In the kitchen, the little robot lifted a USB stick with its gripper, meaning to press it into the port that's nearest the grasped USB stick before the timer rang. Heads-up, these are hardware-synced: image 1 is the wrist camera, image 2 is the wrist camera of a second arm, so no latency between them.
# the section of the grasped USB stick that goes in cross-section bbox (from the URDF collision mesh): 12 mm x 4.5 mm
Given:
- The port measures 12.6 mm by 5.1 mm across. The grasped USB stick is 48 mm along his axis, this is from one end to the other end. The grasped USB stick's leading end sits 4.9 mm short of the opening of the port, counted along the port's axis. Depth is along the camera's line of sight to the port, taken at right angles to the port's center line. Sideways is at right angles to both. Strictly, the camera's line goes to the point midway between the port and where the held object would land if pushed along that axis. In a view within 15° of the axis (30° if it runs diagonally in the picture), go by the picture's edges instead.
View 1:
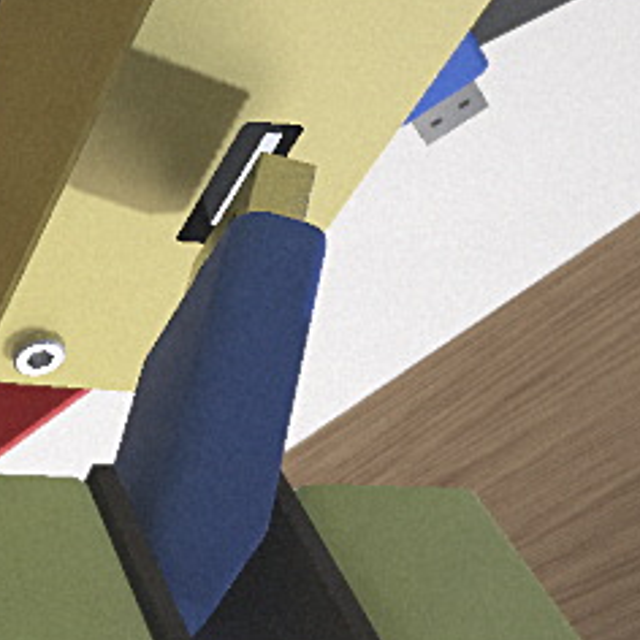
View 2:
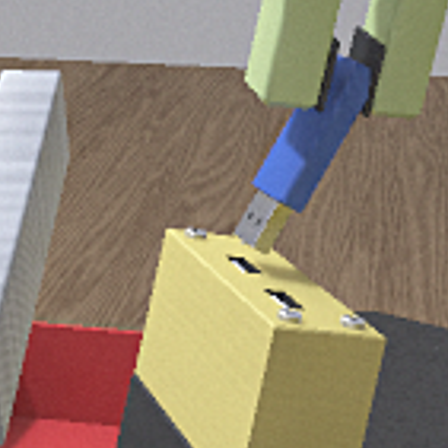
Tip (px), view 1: (252,216)
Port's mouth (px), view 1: (236,186)
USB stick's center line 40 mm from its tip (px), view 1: (164,556)
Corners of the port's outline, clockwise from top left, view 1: (244,120), (306,125), (229,245), (173,241)
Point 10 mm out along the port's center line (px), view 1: (260,262)
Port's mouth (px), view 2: (243,264)
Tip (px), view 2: (249,244)
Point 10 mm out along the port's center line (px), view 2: (253,222)
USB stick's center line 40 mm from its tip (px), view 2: (337,92)
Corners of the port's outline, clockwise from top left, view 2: (224,255), (244,257), (263,274), (243,271)
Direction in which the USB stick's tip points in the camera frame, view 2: [-0.50, 0.86, -0.11]
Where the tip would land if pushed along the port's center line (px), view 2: (245,265)
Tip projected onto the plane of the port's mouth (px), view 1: (240,179)
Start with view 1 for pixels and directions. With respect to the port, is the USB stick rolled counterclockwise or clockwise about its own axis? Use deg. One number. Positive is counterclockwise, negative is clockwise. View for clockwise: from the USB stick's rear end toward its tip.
0.6
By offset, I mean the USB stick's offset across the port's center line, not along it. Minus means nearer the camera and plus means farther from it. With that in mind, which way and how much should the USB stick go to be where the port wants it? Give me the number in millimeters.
+0.6 mm
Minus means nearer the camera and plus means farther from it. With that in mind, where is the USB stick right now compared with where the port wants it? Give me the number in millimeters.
-0.6 mm
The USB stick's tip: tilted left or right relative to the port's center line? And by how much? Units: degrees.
Right, 16.1°
